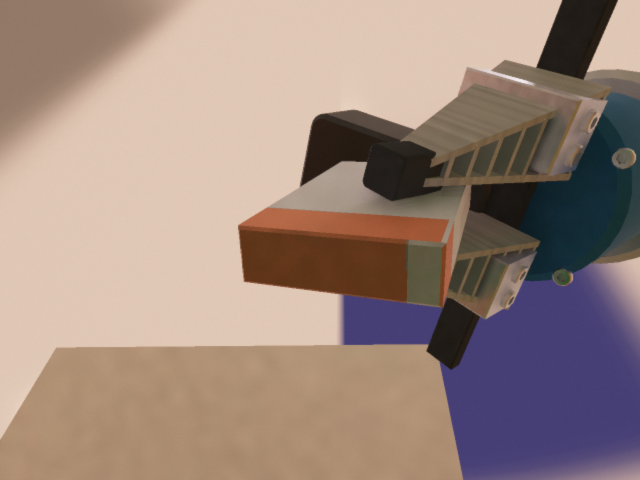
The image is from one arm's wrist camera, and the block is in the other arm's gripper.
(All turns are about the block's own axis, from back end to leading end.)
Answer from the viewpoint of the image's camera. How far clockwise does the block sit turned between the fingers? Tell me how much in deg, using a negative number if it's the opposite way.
-15
